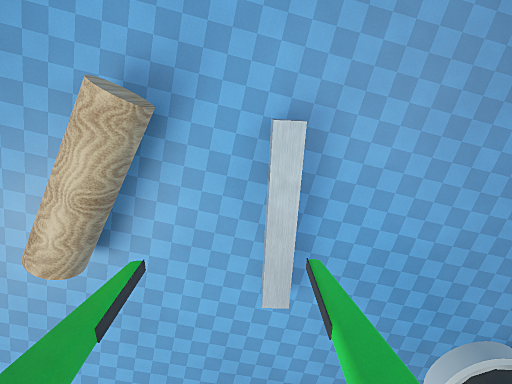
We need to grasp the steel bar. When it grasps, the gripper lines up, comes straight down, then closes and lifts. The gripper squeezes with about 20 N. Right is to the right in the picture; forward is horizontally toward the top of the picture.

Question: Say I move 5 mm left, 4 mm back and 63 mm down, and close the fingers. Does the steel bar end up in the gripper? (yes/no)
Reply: no
